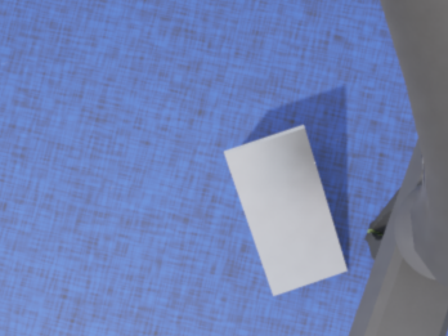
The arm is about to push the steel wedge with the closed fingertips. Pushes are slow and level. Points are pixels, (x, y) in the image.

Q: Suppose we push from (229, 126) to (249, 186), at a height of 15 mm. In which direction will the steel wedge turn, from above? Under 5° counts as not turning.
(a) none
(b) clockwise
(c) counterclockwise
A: c
